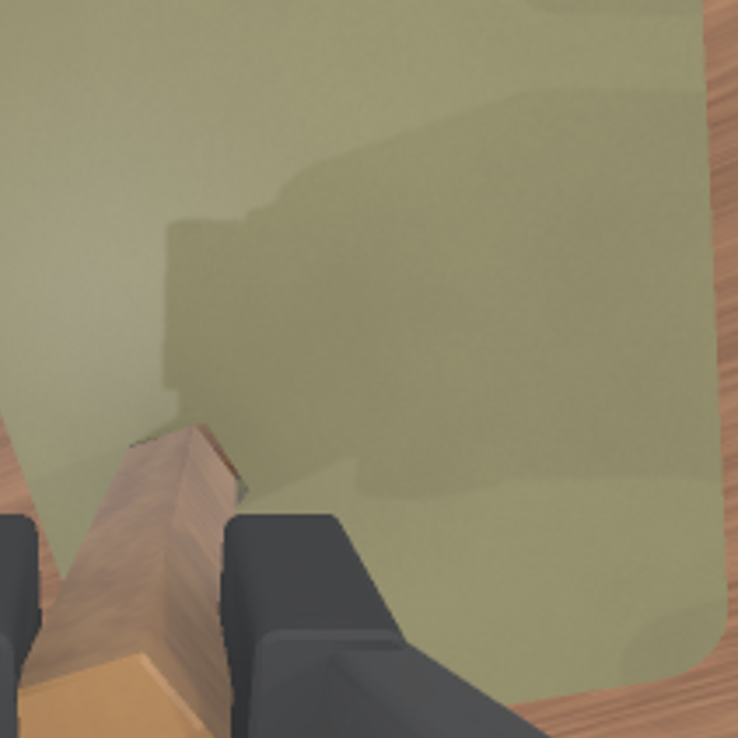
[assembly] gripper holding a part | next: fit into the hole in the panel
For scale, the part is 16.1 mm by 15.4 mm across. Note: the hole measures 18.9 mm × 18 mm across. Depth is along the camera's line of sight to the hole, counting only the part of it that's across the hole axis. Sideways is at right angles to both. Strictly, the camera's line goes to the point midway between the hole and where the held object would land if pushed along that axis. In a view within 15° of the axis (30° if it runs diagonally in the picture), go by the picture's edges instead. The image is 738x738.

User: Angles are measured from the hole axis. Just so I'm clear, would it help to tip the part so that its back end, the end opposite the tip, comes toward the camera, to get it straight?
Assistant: No
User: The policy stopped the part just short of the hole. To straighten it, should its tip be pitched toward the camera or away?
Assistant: Its tip should be pitched toward the camera.
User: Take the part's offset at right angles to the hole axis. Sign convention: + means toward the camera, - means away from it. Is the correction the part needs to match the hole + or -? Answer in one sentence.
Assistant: The correction is -.
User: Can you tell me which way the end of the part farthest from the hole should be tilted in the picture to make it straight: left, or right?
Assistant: Left
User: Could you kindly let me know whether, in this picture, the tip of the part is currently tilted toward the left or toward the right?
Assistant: The tip is tilted toward the left.
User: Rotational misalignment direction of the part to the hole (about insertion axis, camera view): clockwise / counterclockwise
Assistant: counterclockwise
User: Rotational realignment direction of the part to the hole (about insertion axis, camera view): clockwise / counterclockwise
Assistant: clockwise
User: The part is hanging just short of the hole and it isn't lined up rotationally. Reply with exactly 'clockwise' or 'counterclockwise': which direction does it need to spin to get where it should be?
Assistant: clockwise
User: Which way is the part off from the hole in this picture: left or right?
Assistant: left
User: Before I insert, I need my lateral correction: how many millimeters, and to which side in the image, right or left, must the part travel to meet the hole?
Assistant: 1.1 mm, right
